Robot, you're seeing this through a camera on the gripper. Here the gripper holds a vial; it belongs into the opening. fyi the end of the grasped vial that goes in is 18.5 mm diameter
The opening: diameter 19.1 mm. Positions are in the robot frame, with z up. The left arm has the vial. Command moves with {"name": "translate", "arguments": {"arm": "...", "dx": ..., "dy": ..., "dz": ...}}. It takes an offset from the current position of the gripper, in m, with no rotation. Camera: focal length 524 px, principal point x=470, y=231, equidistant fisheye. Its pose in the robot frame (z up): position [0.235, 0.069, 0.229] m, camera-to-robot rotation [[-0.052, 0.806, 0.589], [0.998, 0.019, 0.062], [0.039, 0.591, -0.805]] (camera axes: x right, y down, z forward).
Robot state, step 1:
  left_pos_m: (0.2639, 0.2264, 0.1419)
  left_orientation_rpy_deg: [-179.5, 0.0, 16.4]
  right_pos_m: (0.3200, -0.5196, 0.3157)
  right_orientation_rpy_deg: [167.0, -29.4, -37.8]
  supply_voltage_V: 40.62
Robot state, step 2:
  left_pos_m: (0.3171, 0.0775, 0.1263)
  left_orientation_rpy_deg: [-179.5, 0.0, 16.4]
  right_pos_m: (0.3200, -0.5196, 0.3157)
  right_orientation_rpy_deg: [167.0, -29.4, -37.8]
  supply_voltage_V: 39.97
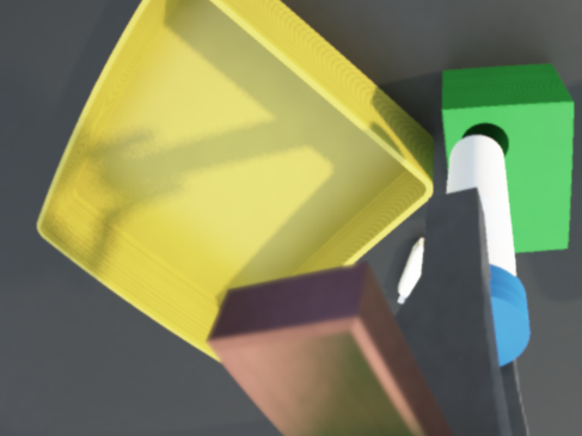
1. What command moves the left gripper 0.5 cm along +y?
{"name": "translate", "arguments": {"arm": "left", "dx": 0.0000, "dy": 0.0050, "dz": 0.0000}}
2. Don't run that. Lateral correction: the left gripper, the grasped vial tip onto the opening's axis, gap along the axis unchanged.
{"name": "translate", "arguments": {"arm": "left", "dx": 0.0049, "dy": 0.0044, "dz": 0.0000}}
